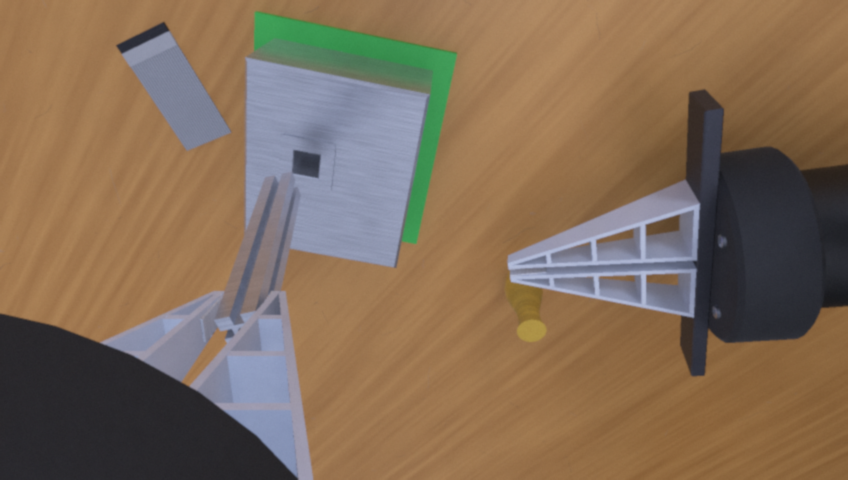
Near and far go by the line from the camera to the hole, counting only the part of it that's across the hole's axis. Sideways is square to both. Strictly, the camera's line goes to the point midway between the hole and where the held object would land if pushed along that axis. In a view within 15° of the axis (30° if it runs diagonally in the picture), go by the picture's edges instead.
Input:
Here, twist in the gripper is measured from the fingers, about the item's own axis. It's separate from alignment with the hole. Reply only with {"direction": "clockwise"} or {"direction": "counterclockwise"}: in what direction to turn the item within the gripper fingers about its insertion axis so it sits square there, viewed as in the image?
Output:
{"direction": "clockwise"}
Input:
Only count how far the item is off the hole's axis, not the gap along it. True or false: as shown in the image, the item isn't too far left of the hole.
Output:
False
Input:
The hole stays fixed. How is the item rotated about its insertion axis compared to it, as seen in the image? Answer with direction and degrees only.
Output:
counterclockwise 22 degrees
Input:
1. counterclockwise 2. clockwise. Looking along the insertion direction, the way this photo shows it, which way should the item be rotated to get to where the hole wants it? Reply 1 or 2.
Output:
2
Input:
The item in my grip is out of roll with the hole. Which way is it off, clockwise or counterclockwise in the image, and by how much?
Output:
Counterclockwise, by 22°.
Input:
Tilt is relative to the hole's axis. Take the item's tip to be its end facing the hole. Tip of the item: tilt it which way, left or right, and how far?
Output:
8° to the right
